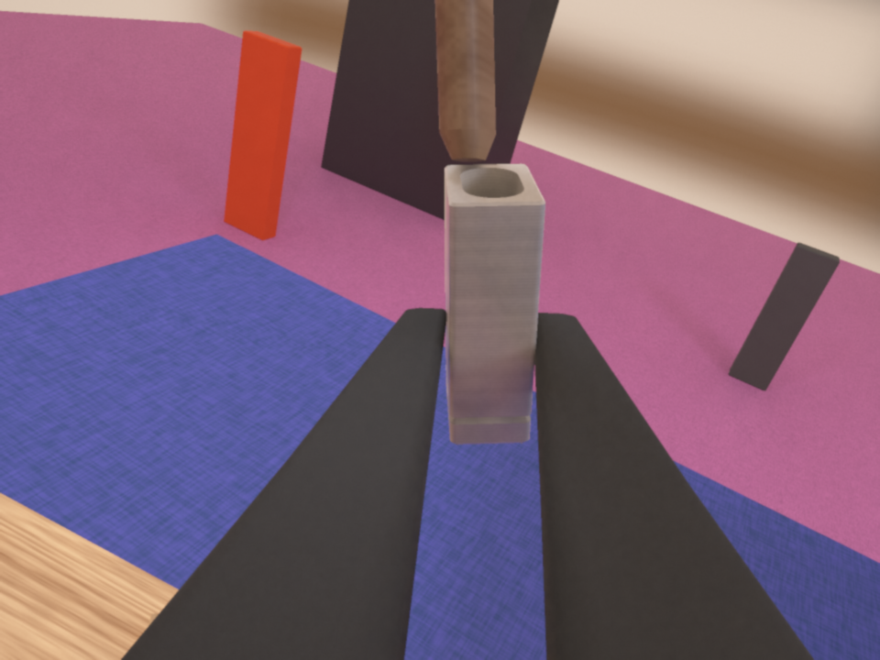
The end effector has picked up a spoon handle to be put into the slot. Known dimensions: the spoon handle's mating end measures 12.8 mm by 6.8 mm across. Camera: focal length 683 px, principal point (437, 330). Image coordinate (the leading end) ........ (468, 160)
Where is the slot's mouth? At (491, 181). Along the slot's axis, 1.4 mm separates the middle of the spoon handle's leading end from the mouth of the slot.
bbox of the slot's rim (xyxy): [460, 167, 524, 197]
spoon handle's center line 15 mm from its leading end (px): (466, 59)
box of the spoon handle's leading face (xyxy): [452, 158, 485, 161]
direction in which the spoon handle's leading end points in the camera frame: [0.03, 0.99, 0.16]
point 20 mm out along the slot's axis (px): (495, 36)
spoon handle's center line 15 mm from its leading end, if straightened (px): (470, 57)
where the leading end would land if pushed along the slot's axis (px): (468, 168)

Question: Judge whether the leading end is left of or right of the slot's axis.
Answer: left

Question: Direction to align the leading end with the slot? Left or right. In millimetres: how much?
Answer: right, 3 mm

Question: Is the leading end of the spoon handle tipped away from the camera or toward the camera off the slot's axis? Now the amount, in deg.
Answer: toward, 19.8 degrees

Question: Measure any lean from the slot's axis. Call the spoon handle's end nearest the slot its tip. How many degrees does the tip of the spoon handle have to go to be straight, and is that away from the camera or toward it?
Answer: 19.8°, away from the camera

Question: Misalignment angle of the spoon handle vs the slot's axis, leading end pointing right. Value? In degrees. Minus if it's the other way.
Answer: 2.5

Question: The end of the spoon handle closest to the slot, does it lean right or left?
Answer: It leans right.

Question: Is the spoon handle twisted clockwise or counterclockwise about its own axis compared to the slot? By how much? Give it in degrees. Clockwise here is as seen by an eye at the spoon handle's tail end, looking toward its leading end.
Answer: clockwise, 22.6 degrees

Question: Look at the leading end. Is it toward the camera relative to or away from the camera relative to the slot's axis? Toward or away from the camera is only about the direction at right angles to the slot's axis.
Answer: away

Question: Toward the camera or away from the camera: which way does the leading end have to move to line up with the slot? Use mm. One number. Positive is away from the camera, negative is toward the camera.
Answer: -7
